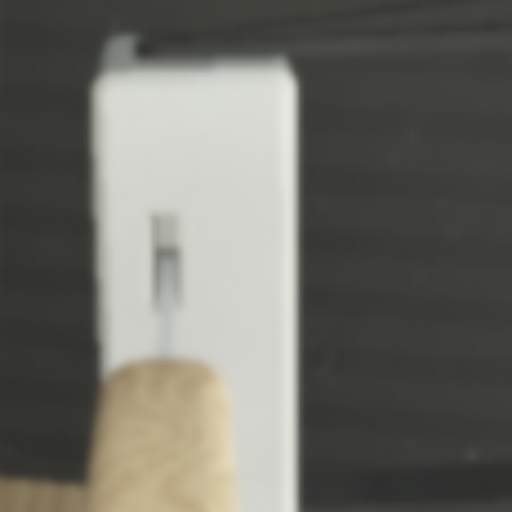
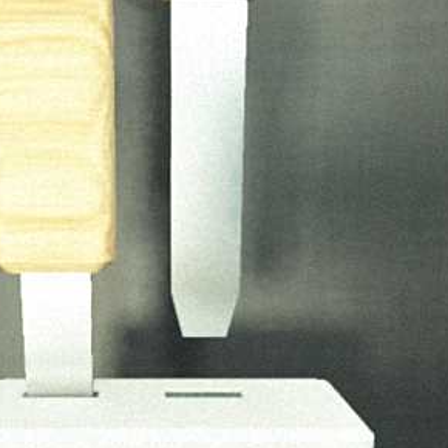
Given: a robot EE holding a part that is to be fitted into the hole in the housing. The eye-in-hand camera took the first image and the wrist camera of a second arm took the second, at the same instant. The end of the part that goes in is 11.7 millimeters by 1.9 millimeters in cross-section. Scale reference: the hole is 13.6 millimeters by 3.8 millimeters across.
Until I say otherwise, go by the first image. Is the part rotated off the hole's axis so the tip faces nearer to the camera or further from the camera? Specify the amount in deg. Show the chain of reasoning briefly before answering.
If it were straight, the part would be seen about 17° from end-on
It's seen about 17° from end-on
Its back end leans 17 - 17 = 0°
Answer: 0 degrees
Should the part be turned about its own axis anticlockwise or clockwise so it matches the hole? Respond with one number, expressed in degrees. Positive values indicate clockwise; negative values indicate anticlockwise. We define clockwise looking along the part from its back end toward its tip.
0
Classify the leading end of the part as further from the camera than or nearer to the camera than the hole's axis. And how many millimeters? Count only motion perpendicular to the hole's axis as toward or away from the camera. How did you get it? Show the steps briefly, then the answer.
The first image: tip at (170, 286), hole at (165, 263)
The second image: tip at (204, 335), hole at (203, 393)
Let g be the gap along the axis, d the offset away from the first image's camera, and s the offset to the right in the first image
s ≈ 0.7 mm
In the first image it looks 2.9 mm out along the axis: 0.27 g + 0.96 d - 0.01 s = 2.9
In the second image it looks 9.9 mm out along the axis: 0.94 g - 0.01 d - 0.34 s = 9.9
Solving: g = 10.8 mm, d = 0.0 mm
Answer: 0.0 mm
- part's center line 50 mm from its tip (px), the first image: (166, 428)
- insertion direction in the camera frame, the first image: [0.04, -0.30, 0.95]
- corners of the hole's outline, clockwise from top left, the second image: (165, 389), (239, 389), (242, 397), (165, 397)
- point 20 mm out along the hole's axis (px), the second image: (204, 283)
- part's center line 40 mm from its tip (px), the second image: (207, 97)
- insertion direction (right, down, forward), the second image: [0.00, 0.98, 0.18]
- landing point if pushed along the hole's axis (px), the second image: (203, 394)
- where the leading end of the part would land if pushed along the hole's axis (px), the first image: (170, 263)
